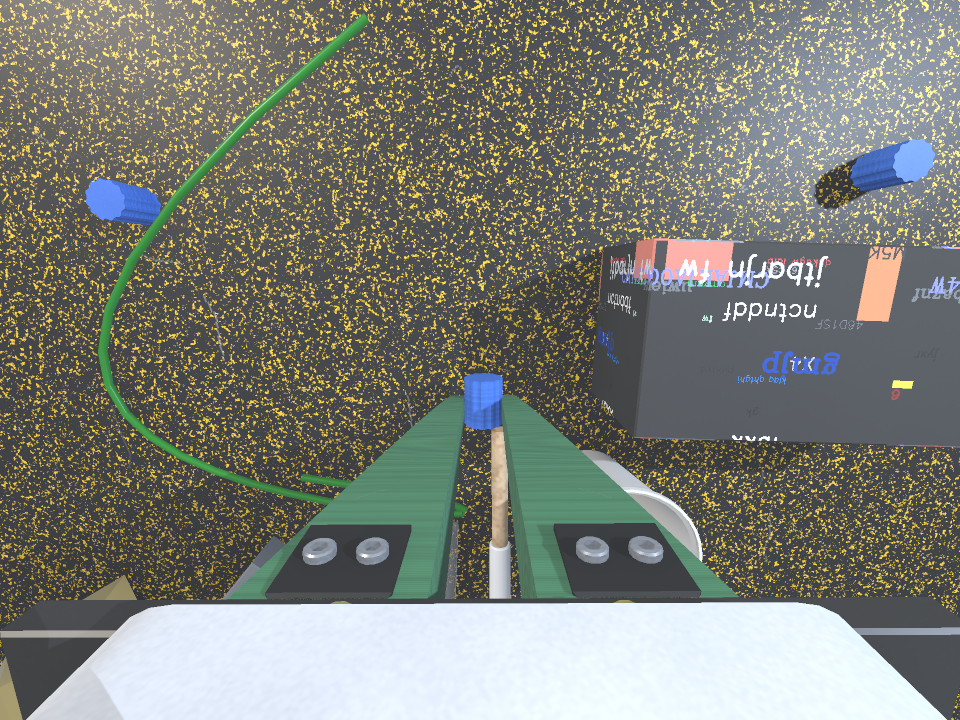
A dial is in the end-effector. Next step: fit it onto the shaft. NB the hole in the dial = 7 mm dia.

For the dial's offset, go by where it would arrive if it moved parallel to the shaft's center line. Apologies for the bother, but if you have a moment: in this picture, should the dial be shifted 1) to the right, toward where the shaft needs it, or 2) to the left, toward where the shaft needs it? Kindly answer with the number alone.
1

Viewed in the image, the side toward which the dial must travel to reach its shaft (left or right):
Right

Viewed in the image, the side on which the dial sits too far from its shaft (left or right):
Left
